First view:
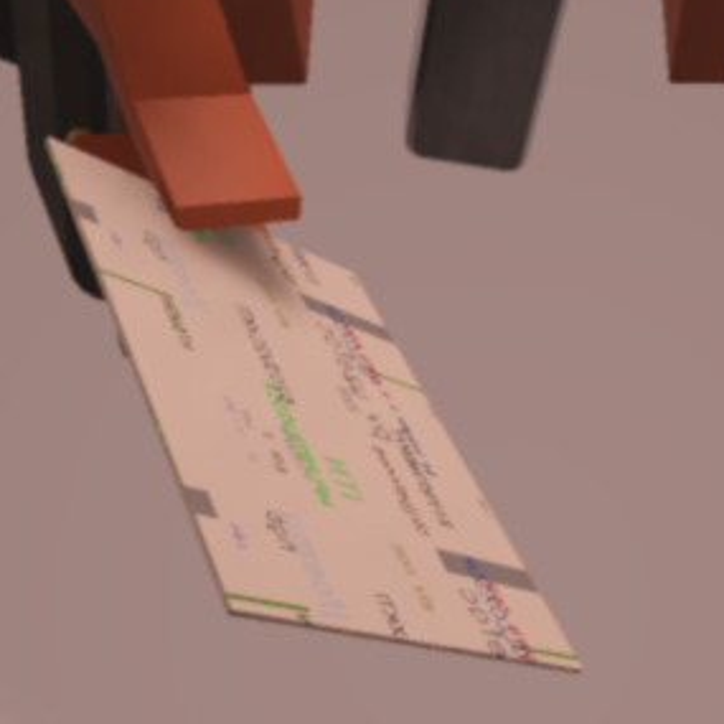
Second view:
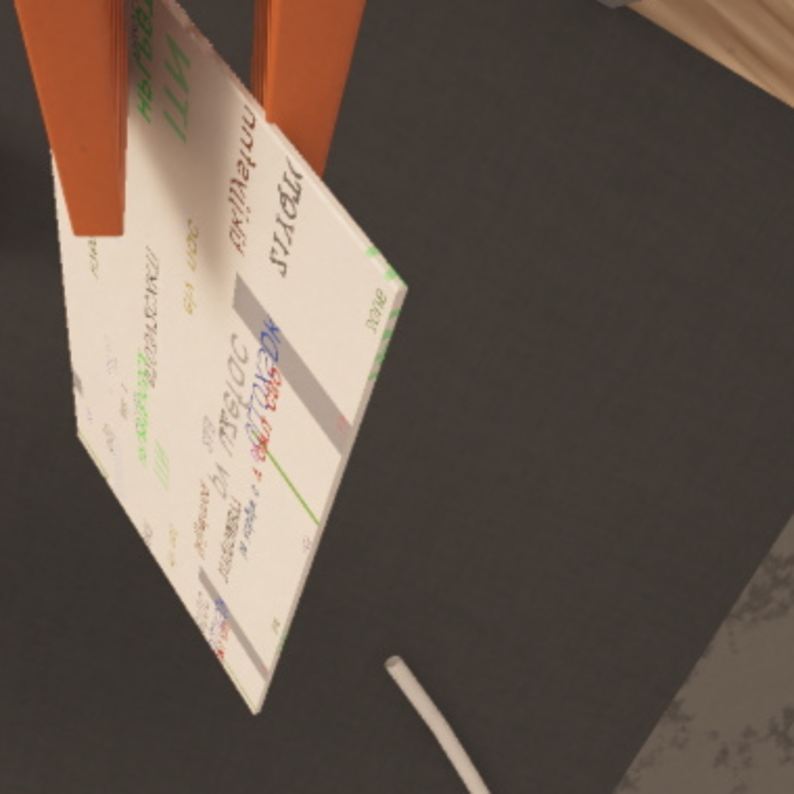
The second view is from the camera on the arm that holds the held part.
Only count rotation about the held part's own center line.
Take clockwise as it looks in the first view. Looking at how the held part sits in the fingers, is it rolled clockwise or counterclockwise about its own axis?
clockwise

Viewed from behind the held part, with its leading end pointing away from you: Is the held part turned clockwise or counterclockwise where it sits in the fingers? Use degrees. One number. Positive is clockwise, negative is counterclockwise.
-30.2
